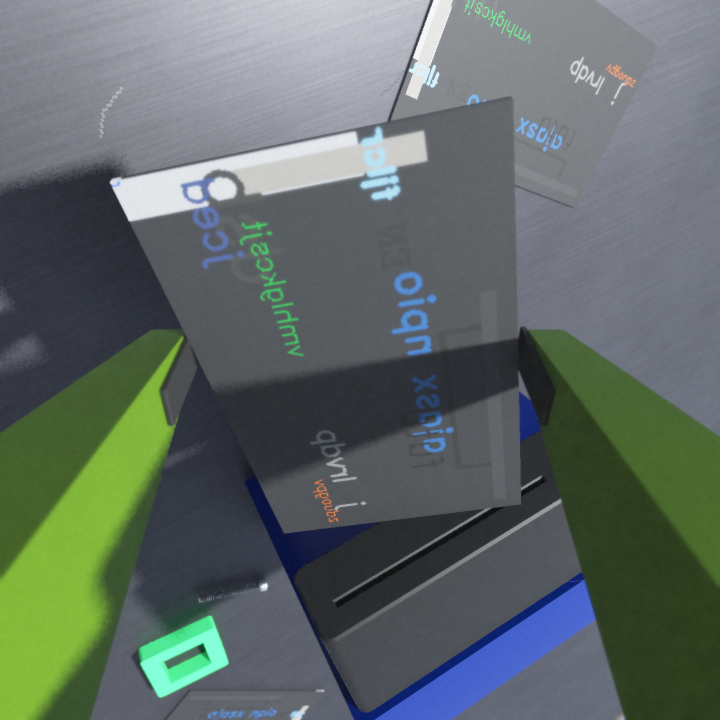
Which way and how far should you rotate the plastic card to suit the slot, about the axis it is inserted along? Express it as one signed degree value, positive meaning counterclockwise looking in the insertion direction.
+27°
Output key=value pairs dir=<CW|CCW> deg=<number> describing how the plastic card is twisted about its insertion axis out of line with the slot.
dir=CW deg=27
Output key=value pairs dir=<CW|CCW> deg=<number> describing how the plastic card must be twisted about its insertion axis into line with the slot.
dir=CCW deg=27
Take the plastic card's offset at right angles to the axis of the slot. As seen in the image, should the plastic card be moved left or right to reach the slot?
Right
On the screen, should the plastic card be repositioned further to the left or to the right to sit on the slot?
It should be repositioned further to the right.
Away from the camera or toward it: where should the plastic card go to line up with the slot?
Toward it
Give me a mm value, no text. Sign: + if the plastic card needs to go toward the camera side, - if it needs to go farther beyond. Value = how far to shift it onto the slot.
6.3
